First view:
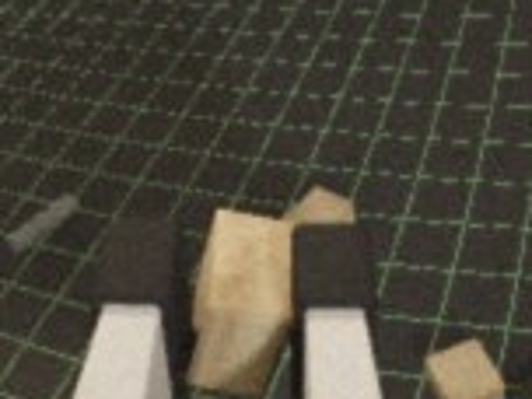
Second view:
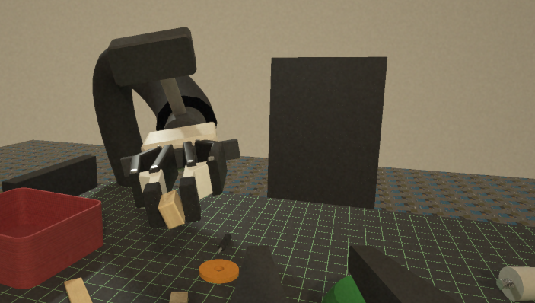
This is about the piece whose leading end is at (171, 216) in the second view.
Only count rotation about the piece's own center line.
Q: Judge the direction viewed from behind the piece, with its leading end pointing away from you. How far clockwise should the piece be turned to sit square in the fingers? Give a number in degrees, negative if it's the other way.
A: -13.5
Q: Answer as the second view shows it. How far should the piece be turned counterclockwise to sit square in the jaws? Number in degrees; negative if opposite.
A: -13.5
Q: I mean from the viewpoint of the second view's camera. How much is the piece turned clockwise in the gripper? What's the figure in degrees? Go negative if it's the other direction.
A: -13.5
